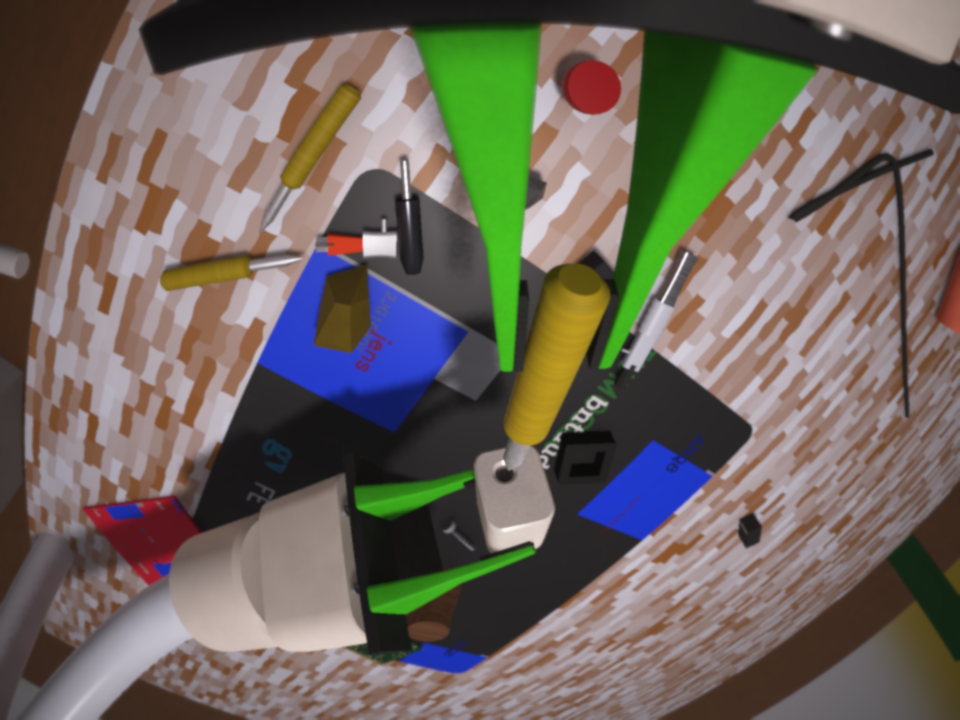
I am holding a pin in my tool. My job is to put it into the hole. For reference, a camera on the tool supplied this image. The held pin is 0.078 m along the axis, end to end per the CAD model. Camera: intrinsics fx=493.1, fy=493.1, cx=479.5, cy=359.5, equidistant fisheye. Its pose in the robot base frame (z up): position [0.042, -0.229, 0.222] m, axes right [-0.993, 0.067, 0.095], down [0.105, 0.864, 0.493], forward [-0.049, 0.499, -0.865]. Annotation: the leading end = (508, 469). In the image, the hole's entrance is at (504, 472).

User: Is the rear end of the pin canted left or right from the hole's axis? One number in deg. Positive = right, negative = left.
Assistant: 7
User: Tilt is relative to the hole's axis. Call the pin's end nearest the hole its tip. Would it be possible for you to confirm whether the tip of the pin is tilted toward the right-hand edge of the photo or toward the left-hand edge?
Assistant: It is tilted toward the left-hand edge.
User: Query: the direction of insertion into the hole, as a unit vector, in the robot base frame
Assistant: [0.00, 0.91, -0.42]
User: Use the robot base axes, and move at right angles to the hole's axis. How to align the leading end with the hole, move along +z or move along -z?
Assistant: -z
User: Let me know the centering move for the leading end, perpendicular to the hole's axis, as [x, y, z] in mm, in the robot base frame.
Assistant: [-0.6, -3.8, -8.2]
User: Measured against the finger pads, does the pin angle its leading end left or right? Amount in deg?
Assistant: 7° left
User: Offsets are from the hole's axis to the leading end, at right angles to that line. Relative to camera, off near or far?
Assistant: Near
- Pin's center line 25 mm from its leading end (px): (523, 431)
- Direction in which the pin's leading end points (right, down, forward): [-0.09, 0.56, 0.82]
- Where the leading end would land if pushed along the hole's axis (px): (506, 497)
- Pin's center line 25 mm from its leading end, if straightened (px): (512, 429)
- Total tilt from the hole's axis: 7°
